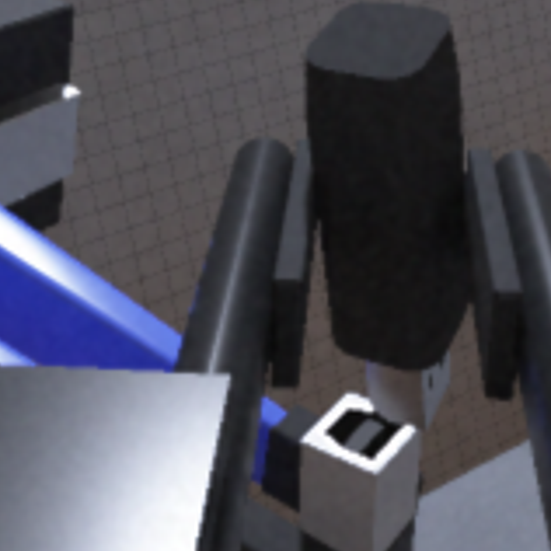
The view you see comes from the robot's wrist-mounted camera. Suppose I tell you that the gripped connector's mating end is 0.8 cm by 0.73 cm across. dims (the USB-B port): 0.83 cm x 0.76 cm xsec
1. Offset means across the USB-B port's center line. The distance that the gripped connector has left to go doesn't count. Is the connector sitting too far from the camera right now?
No

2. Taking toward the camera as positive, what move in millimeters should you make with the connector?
-1.6 mm

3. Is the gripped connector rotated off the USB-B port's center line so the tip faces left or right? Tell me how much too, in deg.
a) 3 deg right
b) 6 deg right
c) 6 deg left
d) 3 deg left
b

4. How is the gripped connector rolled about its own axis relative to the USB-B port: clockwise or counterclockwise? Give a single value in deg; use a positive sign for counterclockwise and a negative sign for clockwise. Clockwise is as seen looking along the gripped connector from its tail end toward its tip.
7

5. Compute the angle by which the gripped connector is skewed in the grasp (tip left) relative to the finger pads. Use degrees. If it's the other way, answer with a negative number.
-7

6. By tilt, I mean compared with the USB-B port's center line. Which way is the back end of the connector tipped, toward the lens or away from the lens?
Toward the lens

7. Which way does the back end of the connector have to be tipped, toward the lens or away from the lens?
Away from the lens
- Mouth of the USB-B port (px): (362, 431)
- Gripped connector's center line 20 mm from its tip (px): (397, 264)
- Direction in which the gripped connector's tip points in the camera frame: [0.08, 0.88, 0.47]
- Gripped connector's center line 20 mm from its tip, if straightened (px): (418, 241)
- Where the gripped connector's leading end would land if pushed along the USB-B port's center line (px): (405, 443)
